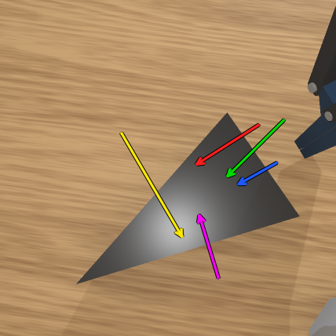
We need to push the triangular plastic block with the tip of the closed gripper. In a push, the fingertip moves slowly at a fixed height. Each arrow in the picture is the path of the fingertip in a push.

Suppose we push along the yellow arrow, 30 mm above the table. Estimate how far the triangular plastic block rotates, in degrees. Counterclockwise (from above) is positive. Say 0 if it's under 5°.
31
